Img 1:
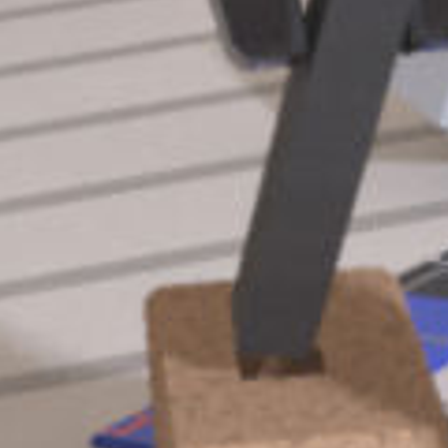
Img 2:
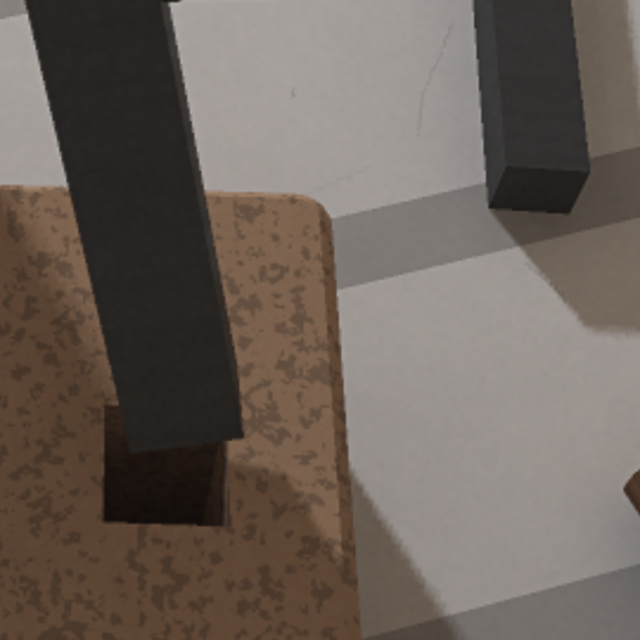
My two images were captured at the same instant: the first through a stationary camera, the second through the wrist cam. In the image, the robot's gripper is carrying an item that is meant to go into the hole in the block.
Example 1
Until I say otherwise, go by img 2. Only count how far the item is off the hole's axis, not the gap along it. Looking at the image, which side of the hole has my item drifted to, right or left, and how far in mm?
Right, 0.7 mm
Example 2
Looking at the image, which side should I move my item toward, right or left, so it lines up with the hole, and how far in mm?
Left, 0.7 mm
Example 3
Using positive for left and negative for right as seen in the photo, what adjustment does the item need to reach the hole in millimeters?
+0.7 mm
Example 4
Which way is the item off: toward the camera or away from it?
Away from the camera, 2.8 mm.
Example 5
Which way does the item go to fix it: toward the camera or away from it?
Toward the camera, 2.8 mm.
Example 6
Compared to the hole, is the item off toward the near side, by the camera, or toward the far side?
Toward the far side, 2.8 mm.
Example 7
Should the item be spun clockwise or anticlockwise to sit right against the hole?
clockwise
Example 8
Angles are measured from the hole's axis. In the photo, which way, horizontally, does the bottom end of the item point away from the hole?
Right
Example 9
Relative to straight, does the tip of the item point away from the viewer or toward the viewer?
toward
